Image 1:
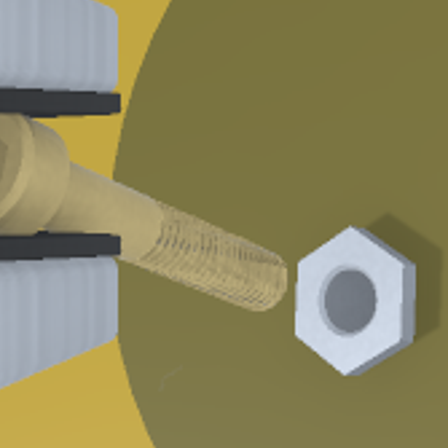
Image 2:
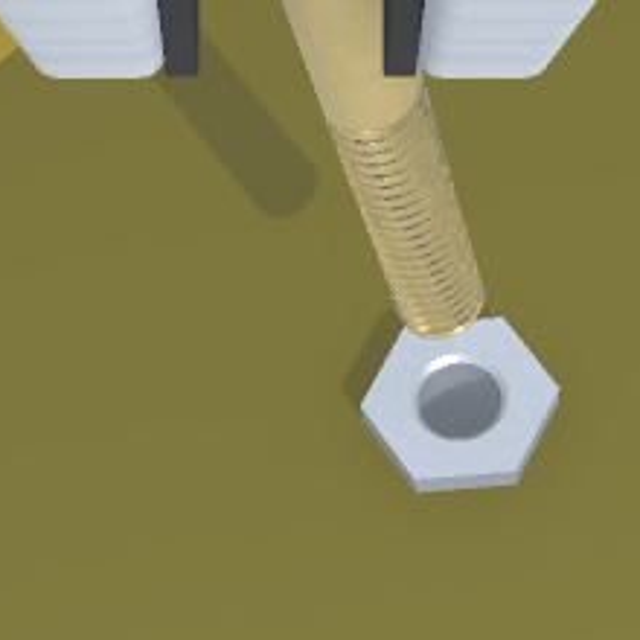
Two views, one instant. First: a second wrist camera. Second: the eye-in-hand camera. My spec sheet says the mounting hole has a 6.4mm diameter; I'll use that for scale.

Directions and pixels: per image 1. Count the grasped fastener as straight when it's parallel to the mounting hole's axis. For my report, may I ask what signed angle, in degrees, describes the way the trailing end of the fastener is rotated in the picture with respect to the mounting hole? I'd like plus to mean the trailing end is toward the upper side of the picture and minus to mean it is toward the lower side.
+9.9°

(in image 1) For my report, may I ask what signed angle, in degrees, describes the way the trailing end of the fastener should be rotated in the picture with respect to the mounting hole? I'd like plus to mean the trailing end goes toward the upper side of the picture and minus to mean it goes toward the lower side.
-9.9°

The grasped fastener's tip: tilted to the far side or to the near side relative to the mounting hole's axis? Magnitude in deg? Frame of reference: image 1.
5.1° to the far side

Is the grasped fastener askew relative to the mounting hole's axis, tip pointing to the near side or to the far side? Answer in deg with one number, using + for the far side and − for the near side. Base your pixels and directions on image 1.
5.1
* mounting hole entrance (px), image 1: (347, 300)
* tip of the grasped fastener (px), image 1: (263, 281)
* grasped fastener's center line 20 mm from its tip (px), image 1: (134, 227)
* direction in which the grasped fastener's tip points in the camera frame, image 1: [0.62, 0.28, 0.73]
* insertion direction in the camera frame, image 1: [0.71, 0.12, 0.70]
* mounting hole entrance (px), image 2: (459, 397)
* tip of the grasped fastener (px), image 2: (441, 304)
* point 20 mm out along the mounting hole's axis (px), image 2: (455, 245)
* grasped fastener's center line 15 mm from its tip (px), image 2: (391, 152)
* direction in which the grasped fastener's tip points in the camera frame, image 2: [0.28, 0.37, 0.89]
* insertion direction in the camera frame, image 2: [0.12, 0.29, 0.95]
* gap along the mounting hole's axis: 13 mm
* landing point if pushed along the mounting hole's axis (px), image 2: (445, 399)
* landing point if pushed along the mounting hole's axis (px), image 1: (347, 290)

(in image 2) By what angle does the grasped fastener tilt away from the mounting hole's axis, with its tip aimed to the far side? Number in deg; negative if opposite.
-5.2

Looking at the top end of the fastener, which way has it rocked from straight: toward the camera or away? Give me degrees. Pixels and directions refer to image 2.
Away from the camera, 5.2°

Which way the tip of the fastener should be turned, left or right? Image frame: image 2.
It should be turned to the left.
